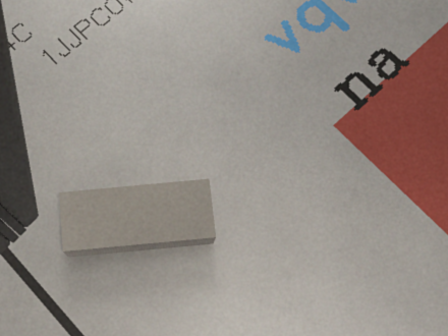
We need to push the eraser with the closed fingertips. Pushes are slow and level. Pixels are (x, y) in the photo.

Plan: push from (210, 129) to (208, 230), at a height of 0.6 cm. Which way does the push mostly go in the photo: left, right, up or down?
down

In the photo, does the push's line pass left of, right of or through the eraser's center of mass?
Right of it

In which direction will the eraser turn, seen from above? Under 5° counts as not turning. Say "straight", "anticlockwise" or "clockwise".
clockwise
